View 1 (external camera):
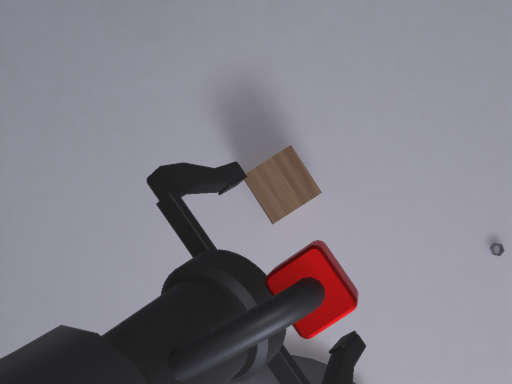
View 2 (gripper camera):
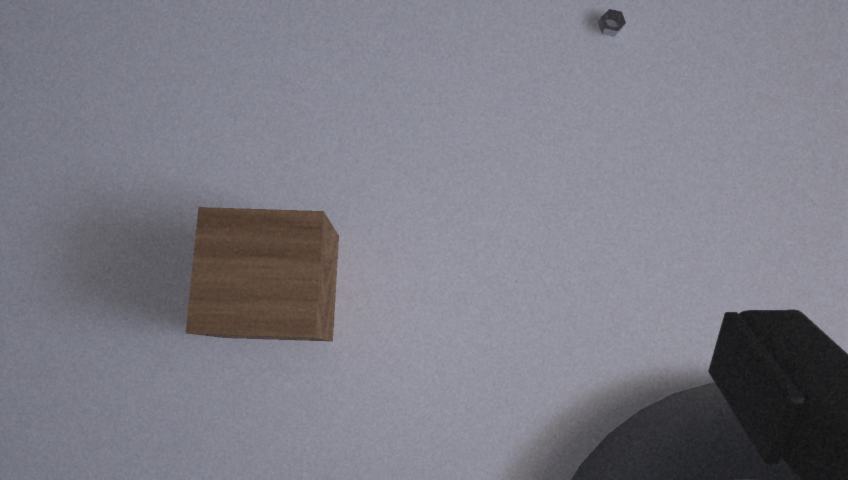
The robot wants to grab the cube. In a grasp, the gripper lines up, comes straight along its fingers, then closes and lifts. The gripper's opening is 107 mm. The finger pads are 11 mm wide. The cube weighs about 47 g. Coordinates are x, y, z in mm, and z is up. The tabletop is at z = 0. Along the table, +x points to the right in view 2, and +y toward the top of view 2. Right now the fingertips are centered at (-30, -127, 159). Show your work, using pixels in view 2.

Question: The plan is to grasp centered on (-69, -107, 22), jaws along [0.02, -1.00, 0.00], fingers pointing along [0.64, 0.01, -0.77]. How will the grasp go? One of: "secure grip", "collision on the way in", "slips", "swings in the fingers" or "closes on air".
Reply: Open fingertips: (285, 157) and (278, 449)
Their height above the table: 22 mm
Way in: clear.
The fingers overlap it by 31 mm from their tips.
Width at the pads: 43 mm
Once gripped, the pads press on it head-on.
Weight: about 47 g
Center of mass: (270, 279)
The pads can hold that.
Answer: secure grip
